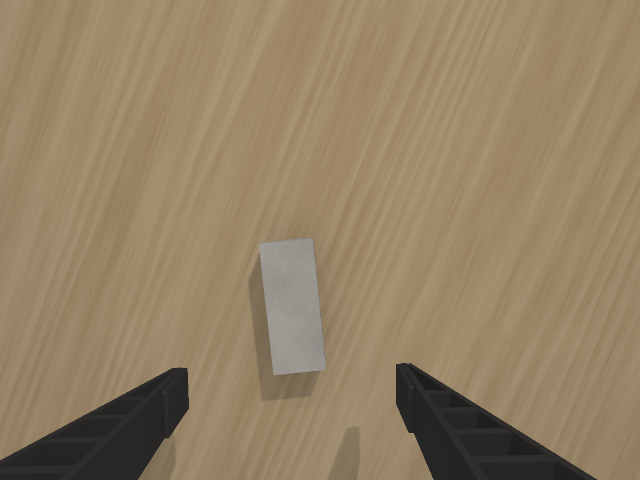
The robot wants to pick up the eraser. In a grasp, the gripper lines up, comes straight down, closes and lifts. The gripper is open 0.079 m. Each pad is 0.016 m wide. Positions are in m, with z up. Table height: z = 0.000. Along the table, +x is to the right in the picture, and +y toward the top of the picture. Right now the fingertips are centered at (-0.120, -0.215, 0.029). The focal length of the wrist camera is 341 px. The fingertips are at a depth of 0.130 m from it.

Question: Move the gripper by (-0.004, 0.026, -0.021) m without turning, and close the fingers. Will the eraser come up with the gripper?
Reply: Yes.

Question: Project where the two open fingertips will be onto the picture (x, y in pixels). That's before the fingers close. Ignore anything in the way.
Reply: (197, 305) and (377, 302)
